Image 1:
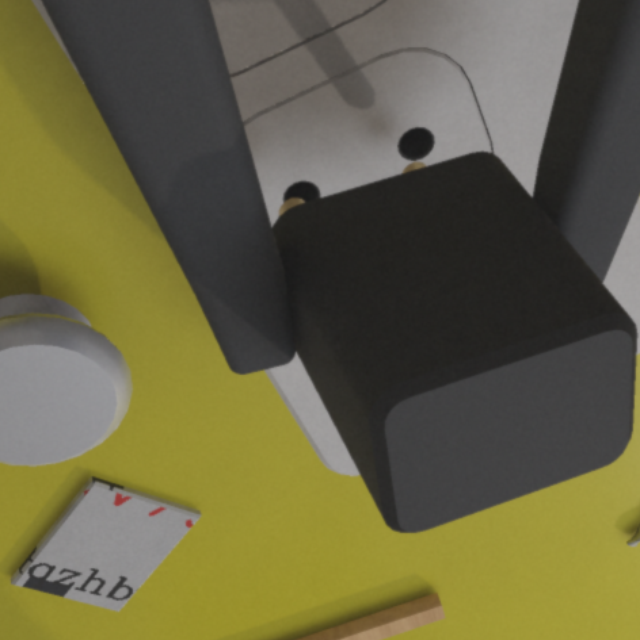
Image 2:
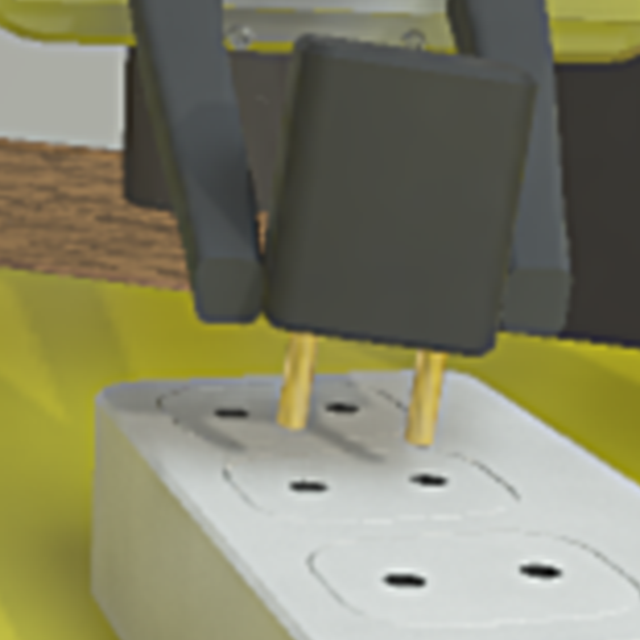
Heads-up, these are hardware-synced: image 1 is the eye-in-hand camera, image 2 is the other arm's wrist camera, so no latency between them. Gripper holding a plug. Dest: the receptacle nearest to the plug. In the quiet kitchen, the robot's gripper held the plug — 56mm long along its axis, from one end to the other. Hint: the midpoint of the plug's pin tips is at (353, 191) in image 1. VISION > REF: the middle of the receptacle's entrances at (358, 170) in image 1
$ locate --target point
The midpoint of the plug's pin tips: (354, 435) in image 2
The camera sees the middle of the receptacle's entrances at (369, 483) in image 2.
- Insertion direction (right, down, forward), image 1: [-0.27, -0.71, 0.65]
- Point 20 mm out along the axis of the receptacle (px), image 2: (376, 350)
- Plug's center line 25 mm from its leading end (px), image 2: (380, 268)
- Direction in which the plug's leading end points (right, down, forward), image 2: [-0.14, 0.98, 0.14]
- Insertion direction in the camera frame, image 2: [-0.04, 0.98, 0.18]
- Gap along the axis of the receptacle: 6.8 mm
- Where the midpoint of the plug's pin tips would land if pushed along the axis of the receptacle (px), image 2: (352, 480)
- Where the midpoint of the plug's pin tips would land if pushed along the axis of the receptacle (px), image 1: (342, 165)

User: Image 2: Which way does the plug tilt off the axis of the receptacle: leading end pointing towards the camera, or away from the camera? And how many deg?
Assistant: 2.5 deg towards

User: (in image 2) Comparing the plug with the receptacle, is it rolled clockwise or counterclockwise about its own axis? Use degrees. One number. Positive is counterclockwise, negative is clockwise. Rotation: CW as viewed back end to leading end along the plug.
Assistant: -14.6

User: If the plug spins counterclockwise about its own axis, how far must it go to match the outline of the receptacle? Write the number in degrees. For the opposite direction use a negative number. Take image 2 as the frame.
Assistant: 14.6

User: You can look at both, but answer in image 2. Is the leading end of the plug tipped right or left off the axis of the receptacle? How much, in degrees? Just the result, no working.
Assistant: 6.0 deg left

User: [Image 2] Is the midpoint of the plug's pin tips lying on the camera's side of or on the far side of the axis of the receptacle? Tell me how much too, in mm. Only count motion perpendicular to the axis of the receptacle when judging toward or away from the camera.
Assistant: 1.3 mm to the far side

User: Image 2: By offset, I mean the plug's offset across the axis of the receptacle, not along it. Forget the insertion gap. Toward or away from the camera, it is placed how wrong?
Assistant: Too far away from the camera

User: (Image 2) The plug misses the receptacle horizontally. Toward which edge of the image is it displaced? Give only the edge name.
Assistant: left

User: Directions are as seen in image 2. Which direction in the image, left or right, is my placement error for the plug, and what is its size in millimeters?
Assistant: Left, 2.5 mm

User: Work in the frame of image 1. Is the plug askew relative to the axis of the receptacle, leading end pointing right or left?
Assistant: Left

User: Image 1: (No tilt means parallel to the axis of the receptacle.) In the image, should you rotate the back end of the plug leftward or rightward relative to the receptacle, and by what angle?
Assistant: Leftward, 6.5°
